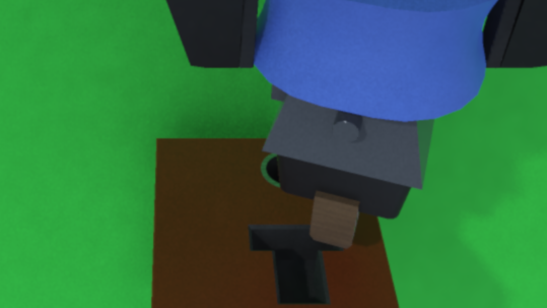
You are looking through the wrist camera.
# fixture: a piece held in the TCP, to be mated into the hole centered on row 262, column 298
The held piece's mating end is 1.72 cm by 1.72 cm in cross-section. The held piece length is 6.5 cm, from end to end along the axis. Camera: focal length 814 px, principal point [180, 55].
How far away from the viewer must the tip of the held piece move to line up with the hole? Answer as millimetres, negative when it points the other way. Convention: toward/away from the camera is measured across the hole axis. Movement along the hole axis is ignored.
-6.7
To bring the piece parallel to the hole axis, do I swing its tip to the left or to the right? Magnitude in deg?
1° left
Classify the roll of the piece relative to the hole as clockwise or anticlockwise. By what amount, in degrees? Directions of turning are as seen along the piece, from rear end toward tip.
20° clockwise
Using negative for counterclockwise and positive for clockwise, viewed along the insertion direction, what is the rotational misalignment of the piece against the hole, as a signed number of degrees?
+20°
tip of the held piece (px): [337, 218]
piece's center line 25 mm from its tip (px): [351, 129]
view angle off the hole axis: 37°
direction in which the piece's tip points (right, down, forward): [0.01, 0.78, 0.63]
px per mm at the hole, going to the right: 5.0
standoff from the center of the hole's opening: 8.1 mm
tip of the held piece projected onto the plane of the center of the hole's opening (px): [332, 243]
